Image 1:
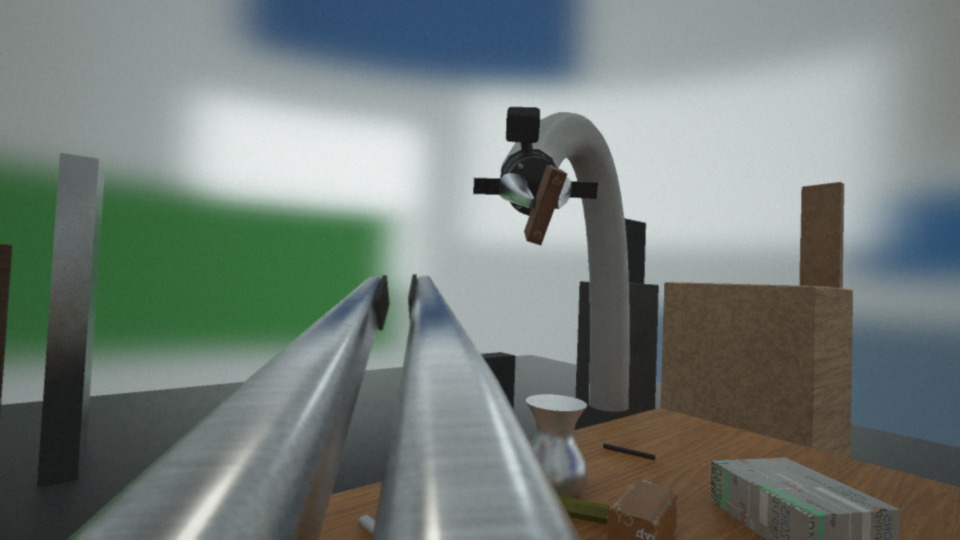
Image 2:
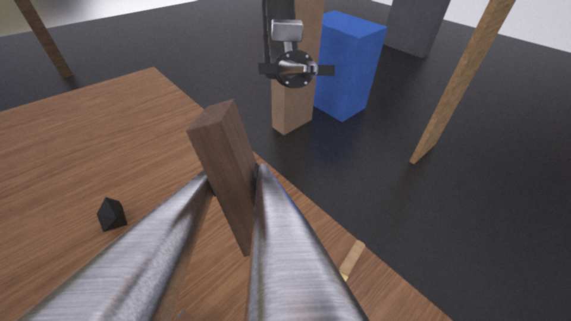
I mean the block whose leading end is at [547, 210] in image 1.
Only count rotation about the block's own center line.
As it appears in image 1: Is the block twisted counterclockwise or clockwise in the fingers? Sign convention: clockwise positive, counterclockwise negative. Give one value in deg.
15
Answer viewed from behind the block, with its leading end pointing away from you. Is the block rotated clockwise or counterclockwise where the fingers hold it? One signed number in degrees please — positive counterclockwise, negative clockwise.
15
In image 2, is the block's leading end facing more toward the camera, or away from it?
Away
